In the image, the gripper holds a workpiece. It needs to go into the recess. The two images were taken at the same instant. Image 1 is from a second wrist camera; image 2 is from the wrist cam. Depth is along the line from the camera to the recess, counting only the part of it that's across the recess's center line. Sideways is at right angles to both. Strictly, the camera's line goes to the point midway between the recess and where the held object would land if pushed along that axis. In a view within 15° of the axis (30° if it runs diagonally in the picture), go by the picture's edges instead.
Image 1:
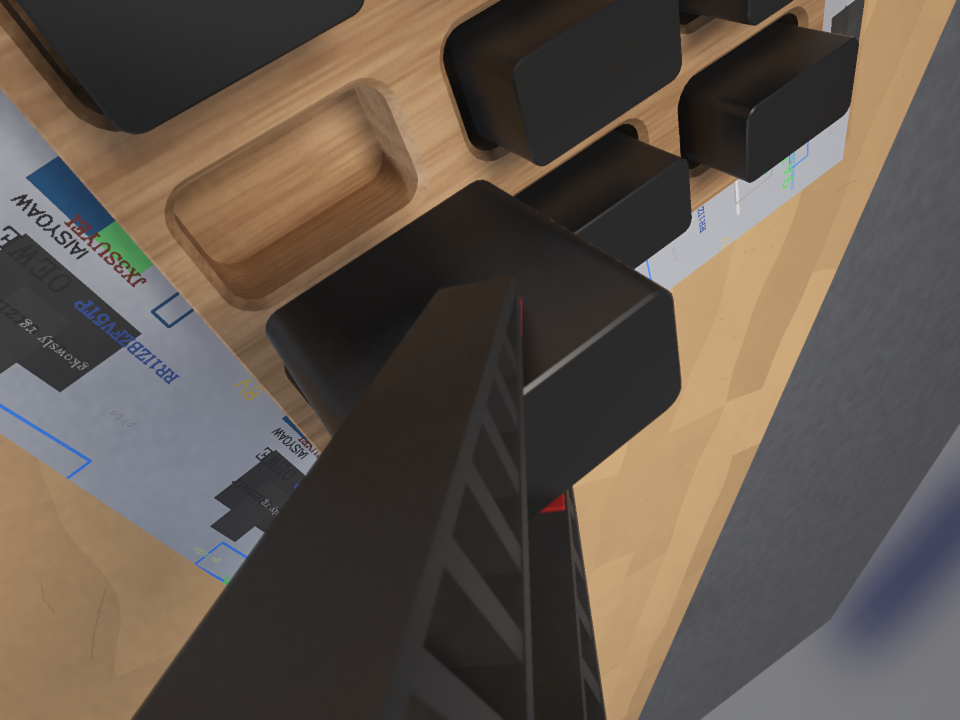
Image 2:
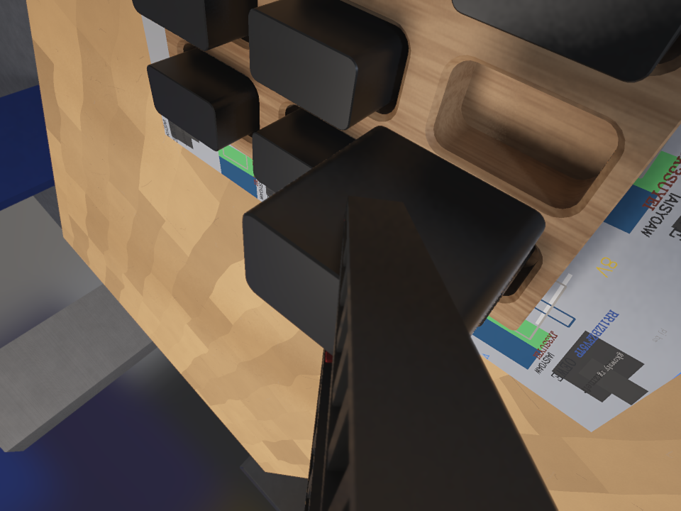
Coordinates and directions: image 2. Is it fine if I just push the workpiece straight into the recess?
Yes. It's lined up and straight, so push it straight in.
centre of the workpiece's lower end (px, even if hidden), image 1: [404, 296]
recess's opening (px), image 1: [310, 200]
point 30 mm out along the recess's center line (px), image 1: [368, 256]
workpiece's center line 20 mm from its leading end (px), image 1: [464, 355]
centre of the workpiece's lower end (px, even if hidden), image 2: [440, 205]
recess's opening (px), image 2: [511, 139]
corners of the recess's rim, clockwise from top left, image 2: [453, 55], [627, 134], [567, 219], [425, 142]
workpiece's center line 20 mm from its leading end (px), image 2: [393, 251]
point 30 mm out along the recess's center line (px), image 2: [463, 185]
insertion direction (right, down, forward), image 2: [0.62, -0.54, 0.56]
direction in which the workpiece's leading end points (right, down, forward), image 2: [0.62, -0.54, 0.57]
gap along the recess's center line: 43.2 mm
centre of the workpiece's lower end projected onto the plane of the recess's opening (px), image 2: [514, 133]
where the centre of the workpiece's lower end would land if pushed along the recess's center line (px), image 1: [314, 208]
